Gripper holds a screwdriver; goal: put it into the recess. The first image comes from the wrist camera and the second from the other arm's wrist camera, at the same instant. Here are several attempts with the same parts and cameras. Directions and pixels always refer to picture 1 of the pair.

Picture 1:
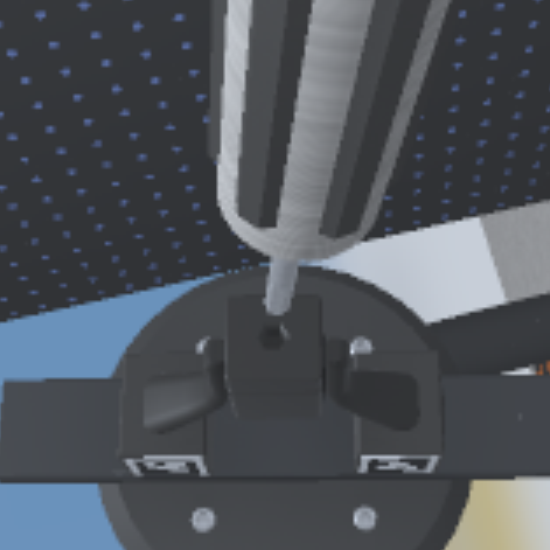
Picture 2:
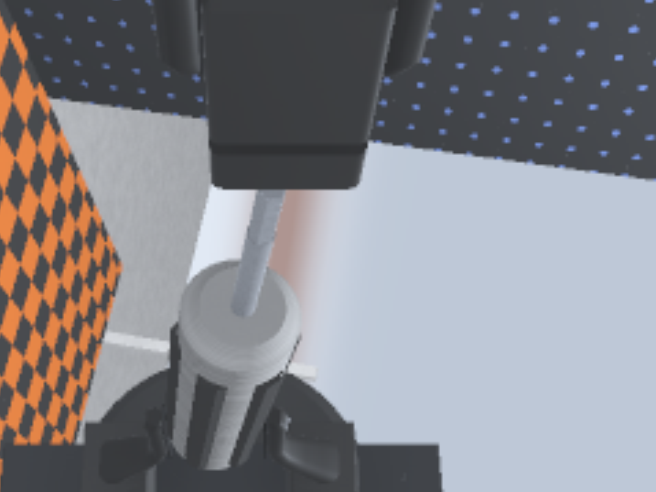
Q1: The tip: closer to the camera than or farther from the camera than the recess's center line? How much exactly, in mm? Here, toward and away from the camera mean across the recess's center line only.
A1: farther, 1.0 mm
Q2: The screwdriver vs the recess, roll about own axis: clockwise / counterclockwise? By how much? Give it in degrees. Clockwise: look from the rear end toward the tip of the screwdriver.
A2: clockwise, 13°
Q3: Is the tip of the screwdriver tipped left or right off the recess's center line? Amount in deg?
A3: left, 7°

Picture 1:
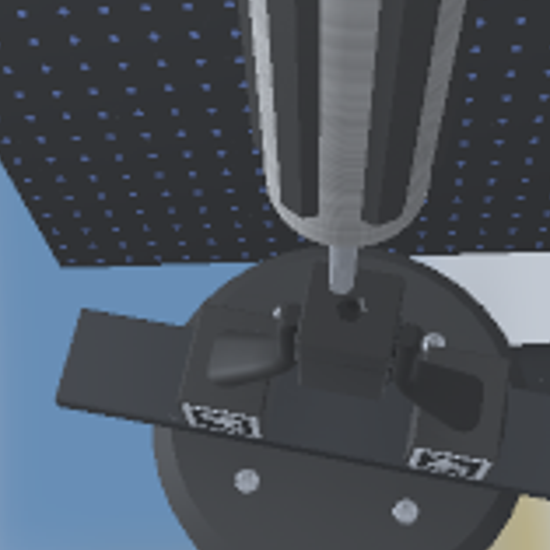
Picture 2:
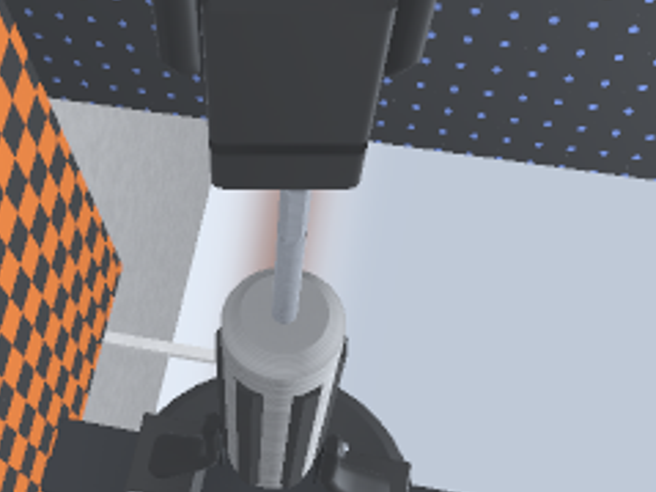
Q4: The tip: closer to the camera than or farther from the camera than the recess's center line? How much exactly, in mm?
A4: farther, 0.5 mm
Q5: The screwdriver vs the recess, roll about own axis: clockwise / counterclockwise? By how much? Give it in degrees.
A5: clockwise, 4°
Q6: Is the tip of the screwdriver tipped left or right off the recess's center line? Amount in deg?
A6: 0°

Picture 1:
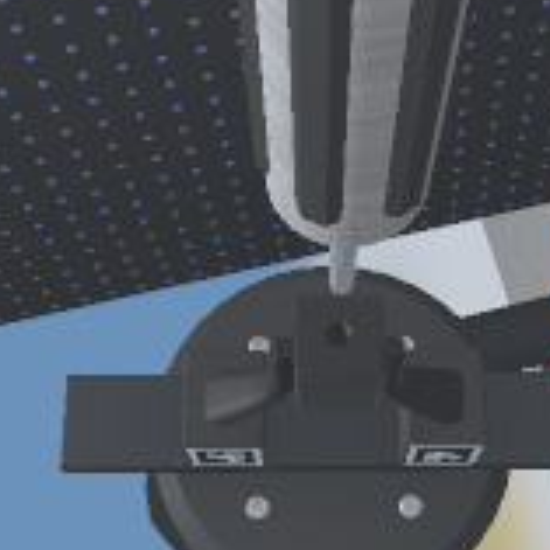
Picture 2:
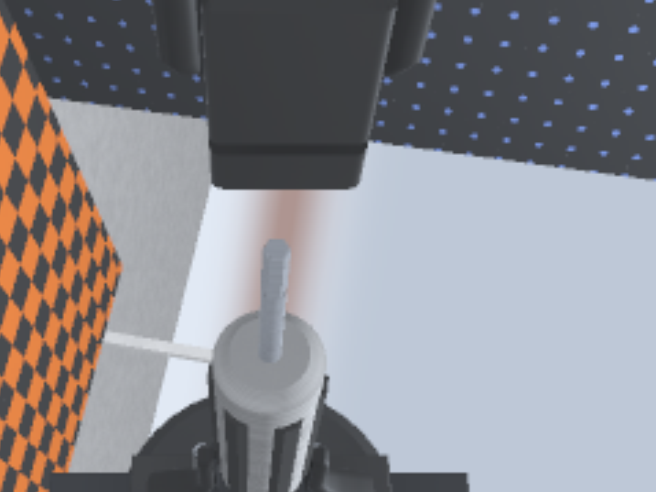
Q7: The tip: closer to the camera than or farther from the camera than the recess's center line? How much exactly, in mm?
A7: 0.0 mm
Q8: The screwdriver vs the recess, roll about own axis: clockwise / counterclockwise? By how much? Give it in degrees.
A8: 0°
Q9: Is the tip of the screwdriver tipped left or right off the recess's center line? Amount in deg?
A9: 0°

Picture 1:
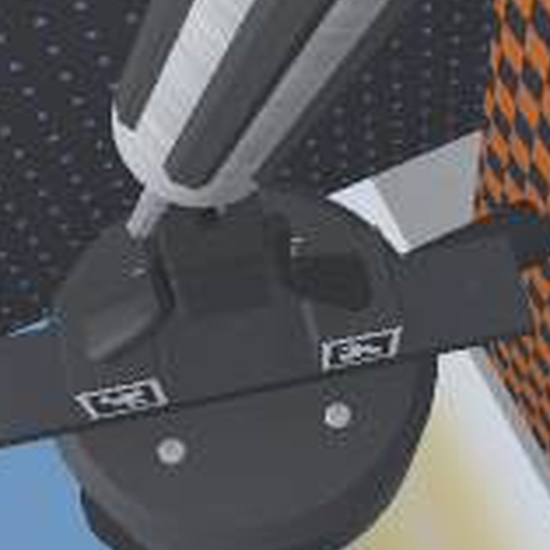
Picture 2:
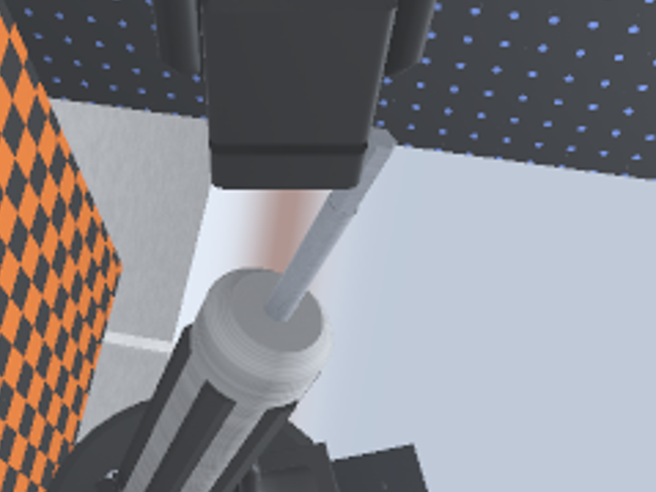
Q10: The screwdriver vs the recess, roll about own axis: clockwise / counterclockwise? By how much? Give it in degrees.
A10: clockwise, 5°
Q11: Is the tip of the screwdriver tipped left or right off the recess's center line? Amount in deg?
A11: left, 18°
